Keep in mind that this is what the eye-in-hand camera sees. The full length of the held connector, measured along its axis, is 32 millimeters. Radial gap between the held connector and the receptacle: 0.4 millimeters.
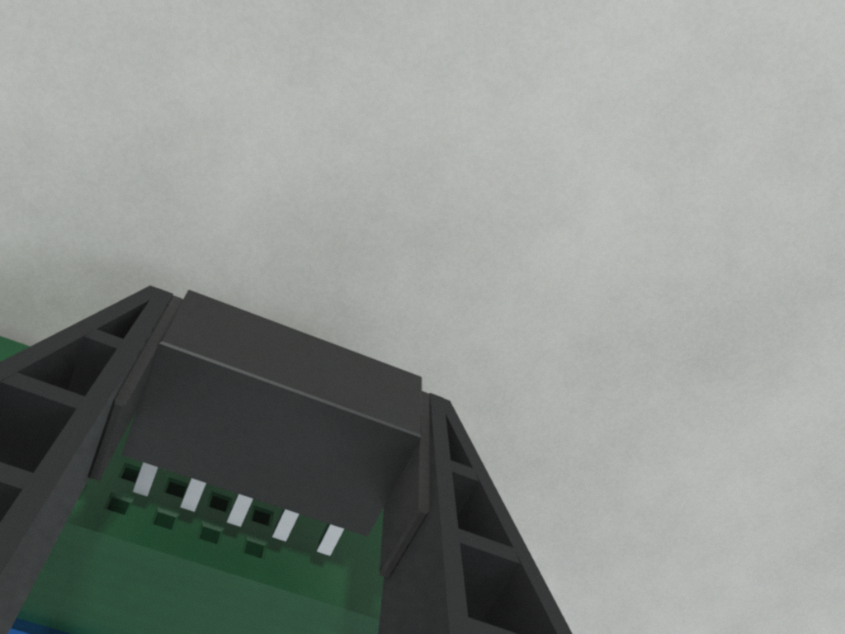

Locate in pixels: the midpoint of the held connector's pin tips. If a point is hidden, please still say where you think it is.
(239, 503)
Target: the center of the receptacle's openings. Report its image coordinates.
(171, 503)
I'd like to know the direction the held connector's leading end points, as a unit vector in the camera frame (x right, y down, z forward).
[-0.40, 0.80, 0.44]
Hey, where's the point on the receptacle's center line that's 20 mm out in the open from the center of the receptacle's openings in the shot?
(206, 416)
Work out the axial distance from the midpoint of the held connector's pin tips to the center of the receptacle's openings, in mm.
5.6
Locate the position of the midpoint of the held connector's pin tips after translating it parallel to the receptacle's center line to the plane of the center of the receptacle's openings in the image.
(229, 526)
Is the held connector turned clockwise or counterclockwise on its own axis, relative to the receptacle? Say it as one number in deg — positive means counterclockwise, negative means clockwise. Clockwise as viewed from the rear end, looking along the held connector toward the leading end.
-1
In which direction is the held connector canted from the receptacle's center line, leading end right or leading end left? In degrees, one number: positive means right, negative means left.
1
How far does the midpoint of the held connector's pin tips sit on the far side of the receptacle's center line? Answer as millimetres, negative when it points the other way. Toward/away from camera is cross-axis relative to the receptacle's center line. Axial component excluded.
-0.3
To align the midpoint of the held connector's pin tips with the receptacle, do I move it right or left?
left
